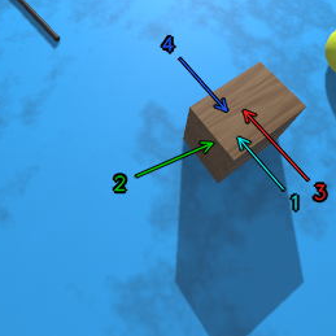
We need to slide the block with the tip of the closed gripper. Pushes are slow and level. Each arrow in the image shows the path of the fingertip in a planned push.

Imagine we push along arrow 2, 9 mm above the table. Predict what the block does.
It slides along with almost no turn.
